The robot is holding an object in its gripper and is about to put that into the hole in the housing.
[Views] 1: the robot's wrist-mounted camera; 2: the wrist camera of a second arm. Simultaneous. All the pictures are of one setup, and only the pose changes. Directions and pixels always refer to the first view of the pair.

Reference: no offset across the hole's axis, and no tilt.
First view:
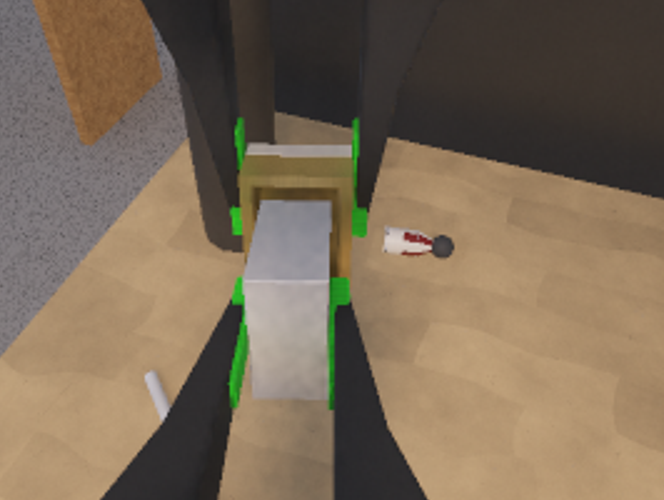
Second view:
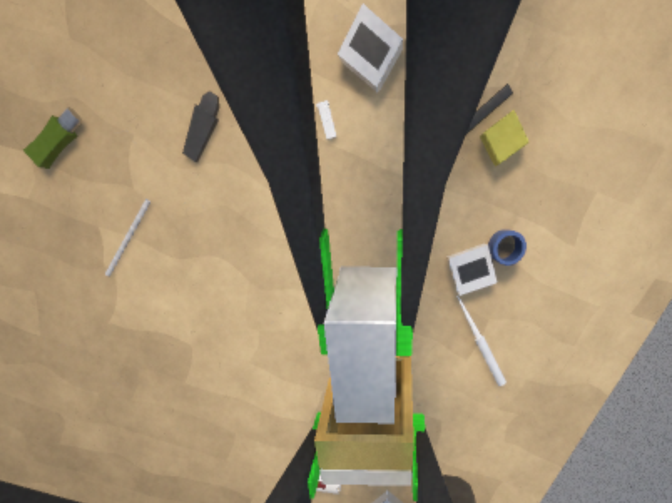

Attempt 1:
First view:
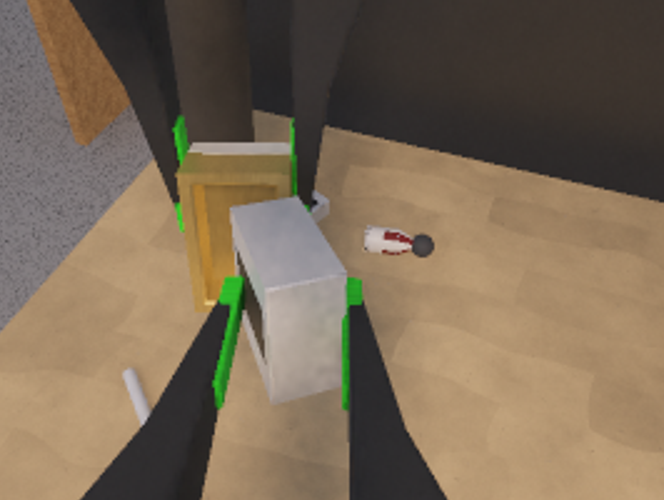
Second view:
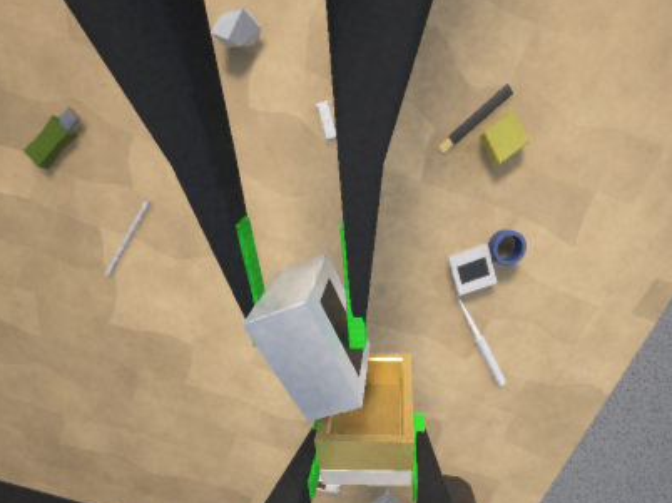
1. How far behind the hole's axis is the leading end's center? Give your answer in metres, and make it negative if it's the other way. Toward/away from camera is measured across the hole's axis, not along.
-0.004
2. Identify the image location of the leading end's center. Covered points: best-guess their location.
(267, 255)
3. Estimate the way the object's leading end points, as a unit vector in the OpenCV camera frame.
[-0.34, -0.50, 0.80]

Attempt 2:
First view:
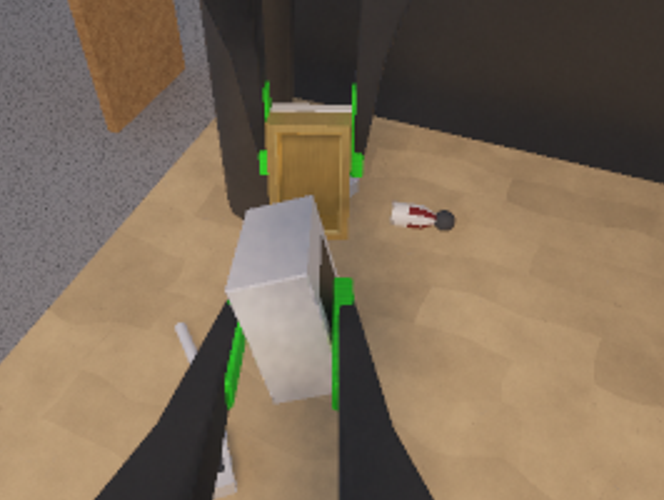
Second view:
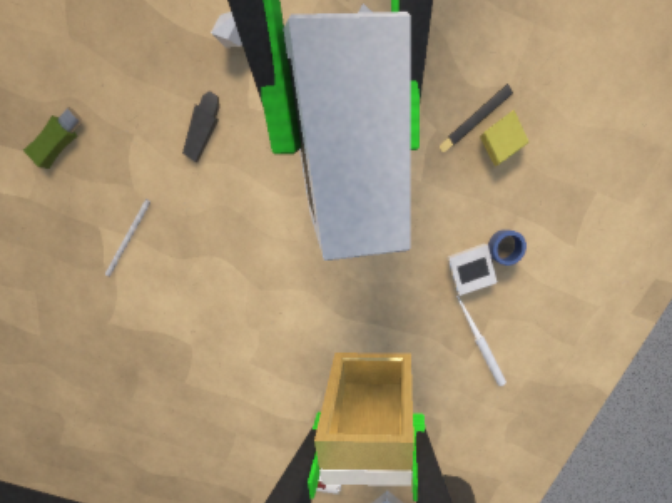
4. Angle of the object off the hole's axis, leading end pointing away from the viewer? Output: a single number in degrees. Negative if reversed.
1
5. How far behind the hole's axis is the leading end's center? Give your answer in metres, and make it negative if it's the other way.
-0.008
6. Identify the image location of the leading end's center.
(298, 255)
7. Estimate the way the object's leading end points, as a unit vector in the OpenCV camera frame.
[0.01, -0.50, 0.86]

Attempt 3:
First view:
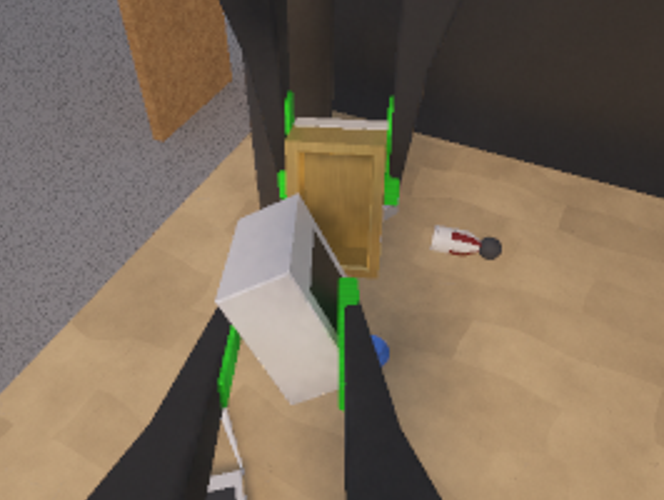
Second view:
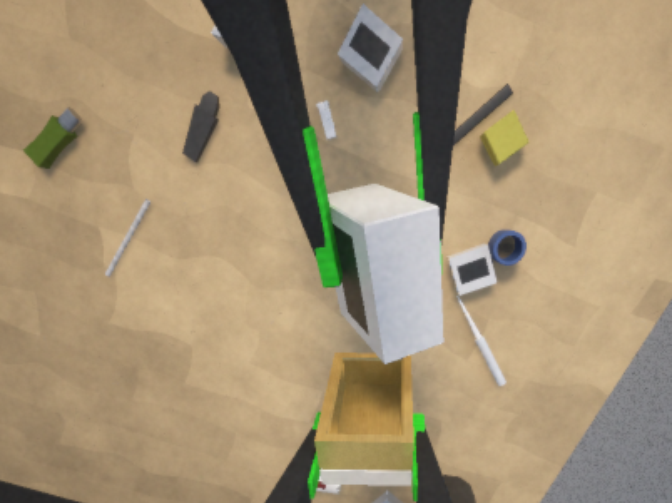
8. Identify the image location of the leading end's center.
(299, 255)
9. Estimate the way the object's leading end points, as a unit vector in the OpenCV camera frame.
[0.01, -0.50, 0.86]

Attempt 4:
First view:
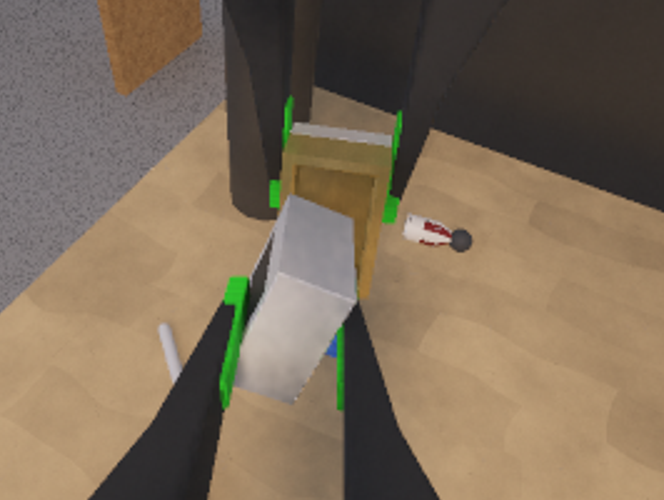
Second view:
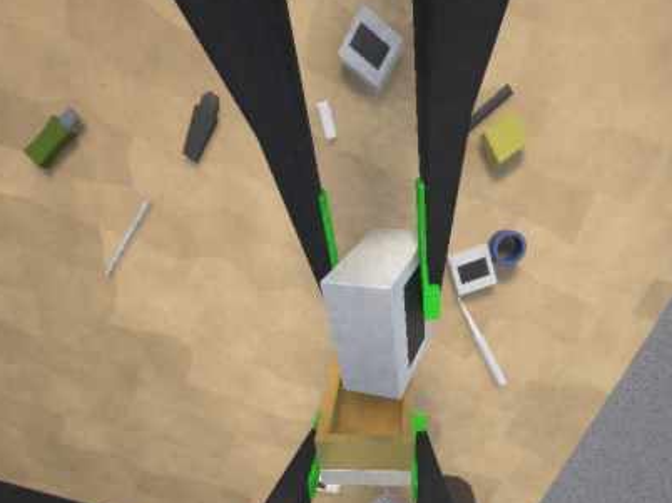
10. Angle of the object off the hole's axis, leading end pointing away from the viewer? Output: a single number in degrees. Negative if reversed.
3
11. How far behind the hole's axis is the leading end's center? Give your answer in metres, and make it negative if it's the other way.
0.002
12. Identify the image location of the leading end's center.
(295, 255)
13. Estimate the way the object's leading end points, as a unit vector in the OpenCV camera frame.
[0.01, -0.50, 0.86]
